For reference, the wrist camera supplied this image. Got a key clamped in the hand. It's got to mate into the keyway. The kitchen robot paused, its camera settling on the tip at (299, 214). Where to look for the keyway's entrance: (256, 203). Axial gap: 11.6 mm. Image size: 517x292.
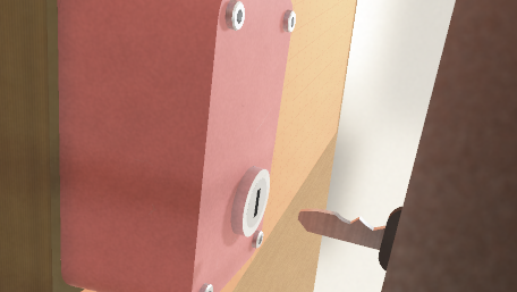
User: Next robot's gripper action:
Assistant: It's lined up and straight, so push it straight in.
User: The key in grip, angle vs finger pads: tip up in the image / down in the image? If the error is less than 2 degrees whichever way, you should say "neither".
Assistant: neither
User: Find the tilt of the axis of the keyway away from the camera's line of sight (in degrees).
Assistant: 74 degrees
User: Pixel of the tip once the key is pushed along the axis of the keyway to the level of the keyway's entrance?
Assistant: (256, 203)
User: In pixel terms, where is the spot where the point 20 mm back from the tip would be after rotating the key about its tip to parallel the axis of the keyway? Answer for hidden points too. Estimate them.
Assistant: (372, 232)
